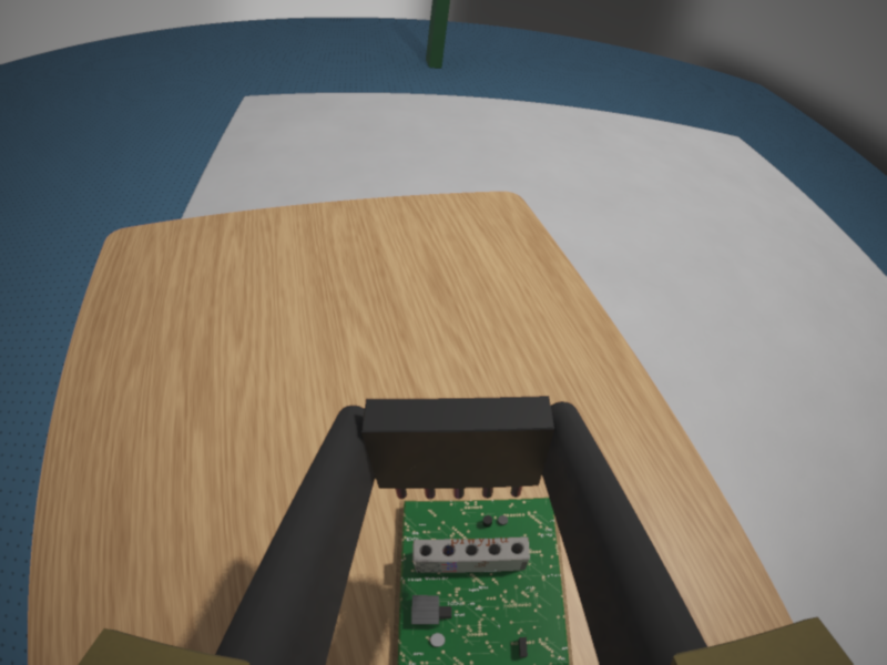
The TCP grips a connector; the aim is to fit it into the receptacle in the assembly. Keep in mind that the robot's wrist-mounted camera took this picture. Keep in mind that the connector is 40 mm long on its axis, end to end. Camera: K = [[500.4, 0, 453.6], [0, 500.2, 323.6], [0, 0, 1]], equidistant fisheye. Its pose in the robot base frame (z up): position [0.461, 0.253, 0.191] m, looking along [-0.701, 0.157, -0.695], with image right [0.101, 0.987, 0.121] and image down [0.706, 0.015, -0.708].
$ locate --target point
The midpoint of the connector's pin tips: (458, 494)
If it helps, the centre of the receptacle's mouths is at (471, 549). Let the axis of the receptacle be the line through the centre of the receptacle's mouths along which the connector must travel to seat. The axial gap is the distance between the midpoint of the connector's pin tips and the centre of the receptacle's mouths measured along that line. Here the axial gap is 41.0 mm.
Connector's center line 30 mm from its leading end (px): (458, 438)
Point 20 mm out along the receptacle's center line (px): (472, 528)
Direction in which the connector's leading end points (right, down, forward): [0.01, 0.71, 0.70]
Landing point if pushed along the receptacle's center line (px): (459, 544)

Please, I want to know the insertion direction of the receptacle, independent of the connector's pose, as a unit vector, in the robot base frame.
[0.01, 0.14, -0.99]

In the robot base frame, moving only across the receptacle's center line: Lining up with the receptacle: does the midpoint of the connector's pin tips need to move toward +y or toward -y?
+y

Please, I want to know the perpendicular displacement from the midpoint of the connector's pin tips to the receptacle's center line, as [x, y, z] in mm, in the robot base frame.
[2.6, 3.7, 0.5]

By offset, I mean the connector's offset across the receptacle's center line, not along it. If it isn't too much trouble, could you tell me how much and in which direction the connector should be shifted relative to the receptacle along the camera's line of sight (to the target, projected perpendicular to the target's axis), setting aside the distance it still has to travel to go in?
2.1 mm toward the camera

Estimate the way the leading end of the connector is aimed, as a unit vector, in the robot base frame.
[0.01, 0.13, -0.99]
